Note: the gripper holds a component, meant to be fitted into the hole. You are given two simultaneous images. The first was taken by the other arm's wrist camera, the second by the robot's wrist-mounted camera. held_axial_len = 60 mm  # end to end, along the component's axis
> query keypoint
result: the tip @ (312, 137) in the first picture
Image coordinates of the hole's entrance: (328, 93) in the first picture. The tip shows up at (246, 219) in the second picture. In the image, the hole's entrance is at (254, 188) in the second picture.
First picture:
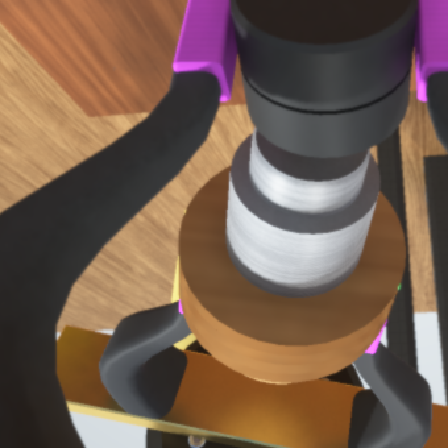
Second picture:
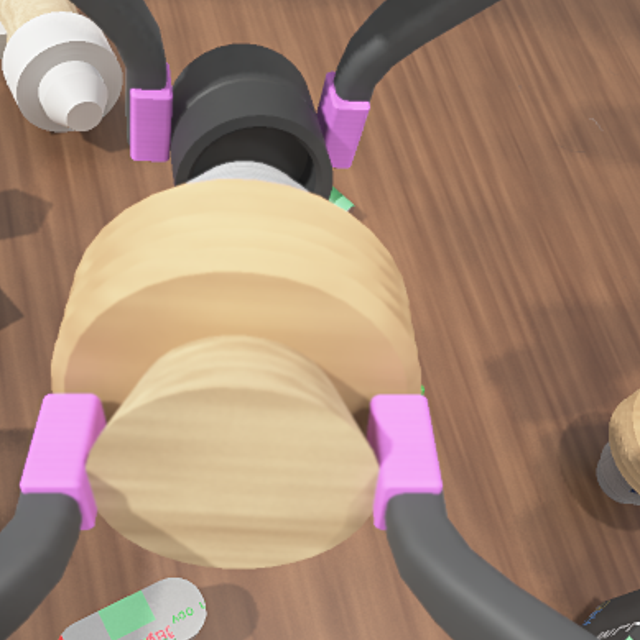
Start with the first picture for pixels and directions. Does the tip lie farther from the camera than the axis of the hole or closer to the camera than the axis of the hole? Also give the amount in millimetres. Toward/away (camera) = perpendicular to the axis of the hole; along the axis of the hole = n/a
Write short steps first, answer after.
The first picture: tip at (312, 137), hole at (328, 93)
The second picture: tip at (246, 219), hole at (254, 188)
Let g be the gap along the axis, d the offset away from the first picture's camera, and s the offset to the right in the first picture
s ≈ -3.3 mm
In the first picture it looks 8.4 mm out along the axis: 0.7 g - 0.72 d - 0.01 s = 8.4
In the second picture it looks 4.7 mm out along the axis: 0.61 g + 0.74 d + 0.29 s = 4.7
Solving: g = 10.7 mm, d = -1.2 mm
Answer: Closer, 1.2 mm
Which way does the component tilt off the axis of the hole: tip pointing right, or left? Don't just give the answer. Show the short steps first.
Tip at (312, 137)
50 mm back along its center line: (286, 285)
If it were straight, that would be at (321, 268)
The difference has a component of 35.0 px left
At about 4.11 px/mm, that's 35.0 / 4.11 = 8.5 mm
Its back end leans asin(8.5 / 50) = 10° that way, so its tip points right
Answer: Right
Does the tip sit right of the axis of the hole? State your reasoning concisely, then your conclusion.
Tip at (312, 137), hole at (328, 93)
Gap along the axis ≈ 10.8 mm
Pushed straight in, it lands at (310, 99)
Its miss has a component of 17.9 px left
Scale that way ≈ 5.5 px/mm
Offset = 17.9 / 5.5 = 3.3 mm
Answer: No
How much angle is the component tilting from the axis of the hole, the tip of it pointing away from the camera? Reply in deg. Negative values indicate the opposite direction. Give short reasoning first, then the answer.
Tip at (312, 137)
50 mm back along its center line: (286, 285)
If it were straight, that would be at (321, 268)
The difference has a component of 16.0 px closer to the camera
At about 3.84 px/mm, that's 16.0 / 3.84 = 4.2 mm
Its back end leans asin(4.2 / 50) = 5° that way, so its tip points farther from the camera
Answer: 5
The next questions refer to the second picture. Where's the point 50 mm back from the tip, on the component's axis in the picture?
(237, 429)
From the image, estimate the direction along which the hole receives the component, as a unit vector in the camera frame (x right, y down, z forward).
[-0.16, -0.83, 0.54]
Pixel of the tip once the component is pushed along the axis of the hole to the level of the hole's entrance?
(239, 181)
